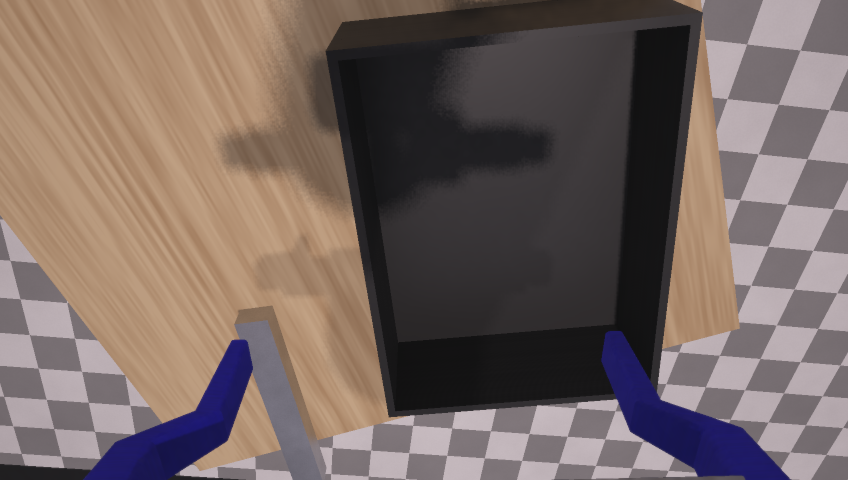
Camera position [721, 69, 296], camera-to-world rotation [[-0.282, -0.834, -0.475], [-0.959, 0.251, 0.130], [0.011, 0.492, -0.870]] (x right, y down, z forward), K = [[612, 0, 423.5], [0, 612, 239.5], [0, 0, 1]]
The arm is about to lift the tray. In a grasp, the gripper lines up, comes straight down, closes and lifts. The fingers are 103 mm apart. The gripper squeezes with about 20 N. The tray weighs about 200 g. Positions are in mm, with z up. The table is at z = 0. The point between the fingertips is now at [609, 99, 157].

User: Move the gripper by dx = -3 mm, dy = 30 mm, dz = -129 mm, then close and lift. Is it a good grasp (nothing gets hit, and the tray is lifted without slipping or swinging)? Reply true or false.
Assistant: true

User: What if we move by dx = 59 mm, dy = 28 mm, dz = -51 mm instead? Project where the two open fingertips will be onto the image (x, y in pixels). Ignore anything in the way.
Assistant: [130, 136] and [448, 128]

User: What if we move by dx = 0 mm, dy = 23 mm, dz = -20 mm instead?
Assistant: [198, 330] and [515, 323]

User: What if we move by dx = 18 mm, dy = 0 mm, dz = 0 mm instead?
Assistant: [223, 308] and [594, 299]

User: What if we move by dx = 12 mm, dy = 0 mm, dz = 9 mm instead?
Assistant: [224, 345] and [606, 336]

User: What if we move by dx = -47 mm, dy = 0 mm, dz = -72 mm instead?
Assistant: [335, 327] and [574, 321]

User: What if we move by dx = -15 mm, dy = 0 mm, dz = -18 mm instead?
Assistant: [282, 353] and [595, 346]
